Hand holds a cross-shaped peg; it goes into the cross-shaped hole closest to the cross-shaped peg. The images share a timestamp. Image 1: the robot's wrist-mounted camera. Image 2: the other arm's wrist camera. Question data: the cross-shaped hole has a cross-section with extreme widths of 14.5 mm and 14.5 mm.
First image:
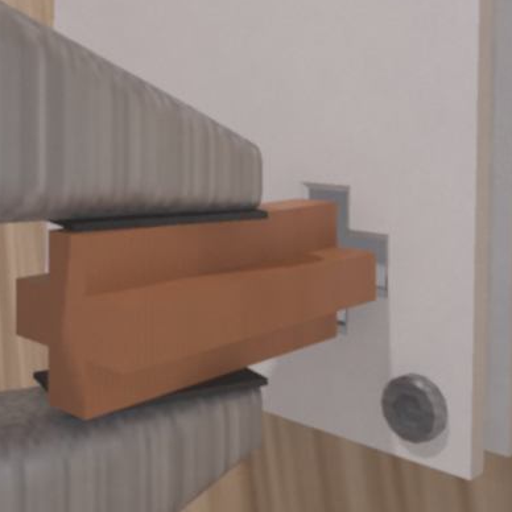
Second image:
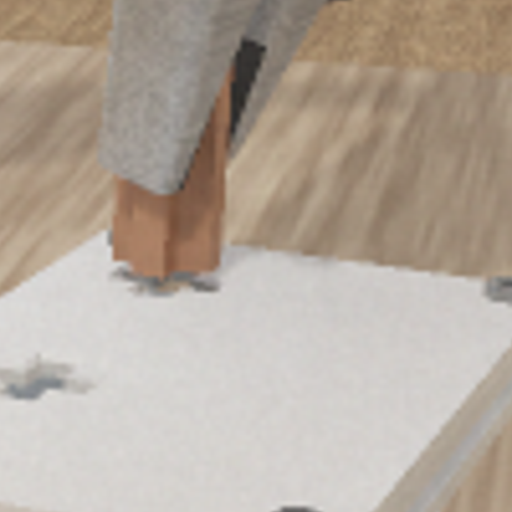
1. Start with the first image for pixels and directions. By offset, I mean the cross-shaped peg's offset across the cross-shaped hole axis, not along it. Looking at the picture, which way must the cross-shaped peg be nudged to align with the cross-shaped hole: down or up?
Up
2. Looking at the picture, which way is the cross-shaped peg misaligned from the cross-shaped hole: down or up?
Down
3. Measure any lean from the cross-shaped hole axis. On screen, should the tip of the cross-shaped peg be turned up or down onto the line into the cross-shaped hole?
down
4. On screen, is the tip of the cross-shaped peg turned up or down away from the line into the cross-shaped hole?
up
